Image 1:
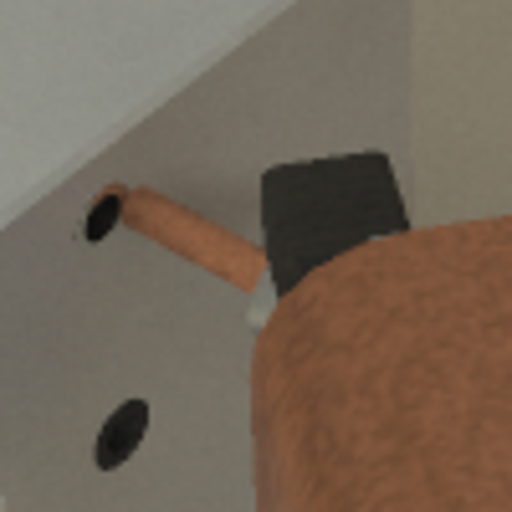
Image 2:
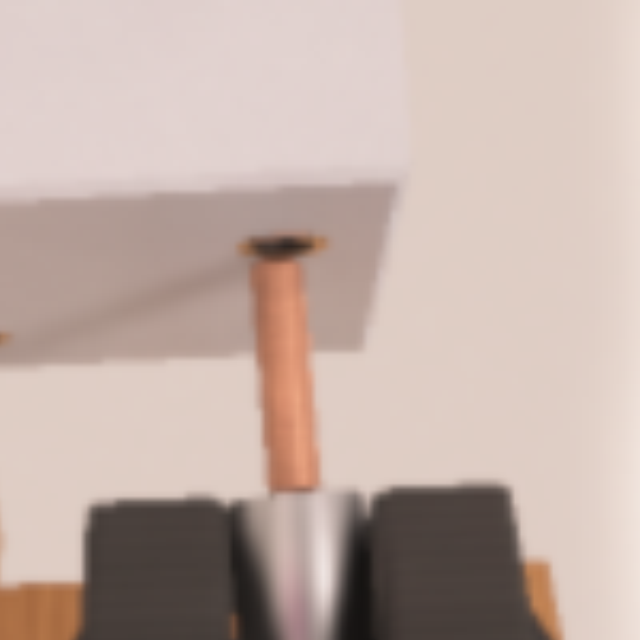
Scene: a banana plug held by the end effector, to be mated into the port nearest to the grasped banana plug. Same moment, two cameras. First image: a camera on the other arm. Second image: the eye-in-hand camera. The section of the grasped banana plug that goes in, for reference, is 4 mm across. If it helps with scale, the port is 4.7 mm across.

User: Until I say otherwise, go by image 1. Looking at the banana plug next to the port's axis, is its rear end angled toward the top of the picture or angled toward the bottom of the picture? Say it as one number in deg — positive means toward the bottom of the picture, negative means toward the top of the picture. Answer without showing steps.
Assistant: -1.8

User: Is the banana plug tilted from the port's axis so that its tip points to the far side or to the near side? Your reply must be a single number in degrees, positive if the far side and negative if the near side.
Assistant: +1.1

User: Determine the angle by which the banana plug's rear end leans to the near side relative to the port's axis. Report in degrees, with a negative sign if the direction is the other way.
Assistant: +1.1

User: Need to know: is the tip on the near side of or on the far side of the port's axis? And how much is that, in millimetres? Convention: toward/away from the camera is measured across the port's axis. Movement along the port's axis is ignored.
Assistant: 2.5 mm to the far side

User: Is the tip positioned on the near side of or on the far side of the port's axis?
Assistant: Far side
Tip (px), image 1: (130, 203)
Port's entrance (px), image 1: (102, 218)
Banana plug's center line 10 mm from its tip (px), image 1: (216, 249)
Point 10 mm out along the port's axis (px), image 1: (187, 269)
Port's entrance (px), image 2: (282, 245)
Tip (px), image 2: (275, 259)
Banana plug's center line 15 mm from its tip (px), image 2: (292, 458)
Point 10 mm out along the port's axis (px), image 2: (289, 380)
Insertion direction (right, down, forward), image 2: [-0.05, -0.99, 0.13]
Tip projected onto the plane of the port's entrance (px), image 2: (275, 256)
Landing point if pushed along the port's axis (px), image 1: (129, 202)
